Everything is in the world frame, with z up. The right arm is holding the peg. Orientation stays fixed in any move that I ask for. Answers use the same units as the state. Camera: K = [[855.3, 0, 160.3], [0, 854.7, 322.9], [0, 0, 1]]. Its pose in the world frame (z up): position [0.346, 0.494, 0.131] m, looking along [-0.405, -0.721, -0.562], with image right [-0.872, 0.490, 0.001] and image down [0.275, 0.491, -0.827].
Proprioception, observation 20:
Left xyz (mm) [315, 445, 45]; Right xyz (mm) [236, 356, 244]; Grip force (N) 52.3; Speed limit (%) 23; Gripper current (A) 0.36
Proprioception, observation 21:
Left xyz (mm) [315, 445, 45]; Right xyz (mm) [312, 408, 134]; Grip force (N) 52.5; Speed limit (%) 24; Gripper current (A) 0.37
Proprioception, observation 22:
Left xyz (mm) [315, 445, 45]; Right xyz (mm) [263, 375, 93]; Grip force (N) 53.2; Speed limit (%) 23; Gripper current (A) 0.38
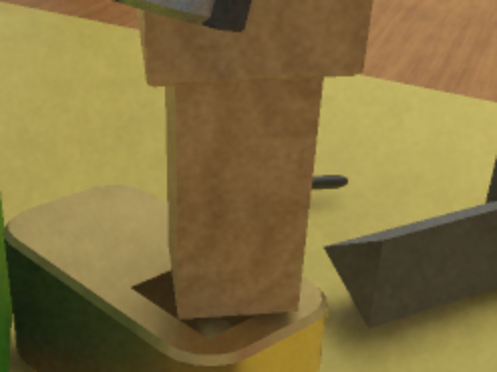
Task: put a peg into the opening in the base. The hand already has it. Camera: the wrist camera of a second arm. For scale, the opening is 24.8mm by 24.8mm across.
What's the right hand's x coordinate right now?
263 mm
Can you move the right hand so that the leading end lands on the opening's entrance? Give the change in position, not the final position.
[4, -1, -2]
